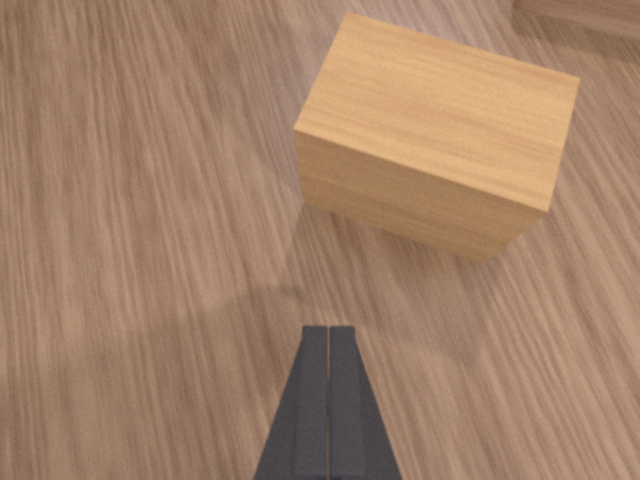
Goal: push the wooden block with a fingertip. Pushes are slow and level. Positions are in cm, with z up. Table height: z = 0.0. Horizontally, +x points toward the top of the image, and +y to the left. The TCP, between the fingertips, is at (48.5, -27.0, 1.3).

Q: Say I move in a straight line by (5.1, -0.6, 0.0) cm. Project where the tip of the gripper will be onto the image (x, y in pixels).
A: (346, 166)

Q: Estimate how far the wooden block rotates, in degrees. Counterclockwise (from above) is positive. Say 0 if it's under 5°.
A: -22

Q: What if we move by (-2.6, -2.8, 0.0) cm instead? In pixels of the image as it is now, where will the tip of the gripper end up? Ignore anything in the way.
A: (444, 454)

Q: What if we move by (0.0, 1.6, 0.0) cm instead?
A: (268, 343)
